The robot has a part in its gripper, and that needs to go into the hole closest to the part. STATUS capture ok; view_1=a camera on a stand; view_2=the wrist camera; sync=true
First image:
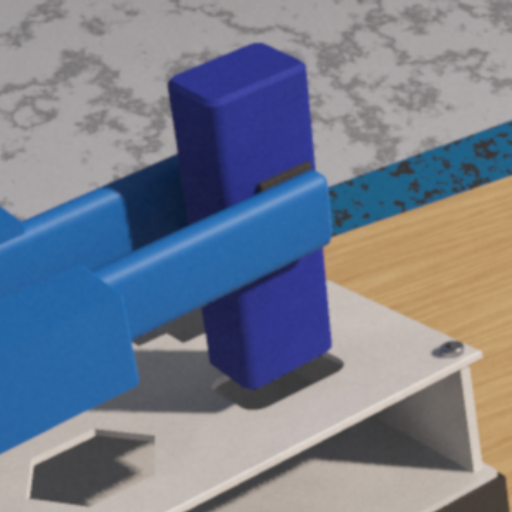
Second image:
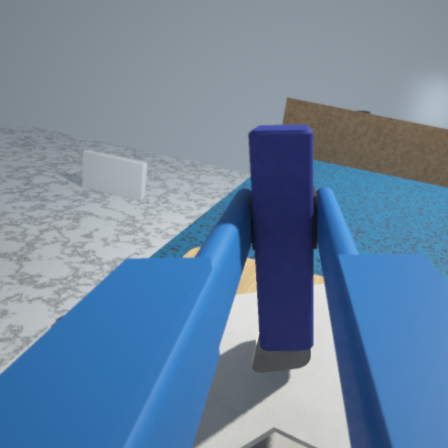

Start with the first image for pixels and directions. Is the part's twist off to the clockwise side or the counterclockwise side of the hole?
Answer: counterclockwise
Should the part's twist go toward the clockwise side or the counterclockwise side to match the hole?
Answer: clockwise
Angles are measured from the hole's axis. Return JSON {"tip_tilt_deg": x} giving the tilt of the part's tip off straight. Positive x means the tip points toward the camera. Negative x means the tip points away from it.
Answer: {"tip_tilt_deg": -7}
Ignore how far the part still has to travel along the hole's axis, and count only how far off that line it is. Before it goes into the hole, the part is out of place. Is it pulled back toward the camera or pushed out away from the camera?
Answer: Pulled back
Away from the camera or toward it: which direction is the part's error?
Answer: Toward the camera.
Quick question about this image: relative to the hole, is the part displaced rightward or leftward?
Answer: It's displaced leftward.
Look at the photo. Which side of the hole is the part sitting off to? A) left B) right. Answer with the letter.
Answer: A
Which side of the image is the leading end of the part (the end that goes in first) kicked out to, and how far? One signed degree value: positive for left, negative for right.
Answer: 4°
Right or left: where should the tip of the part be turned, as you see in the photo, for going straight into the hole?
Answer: right
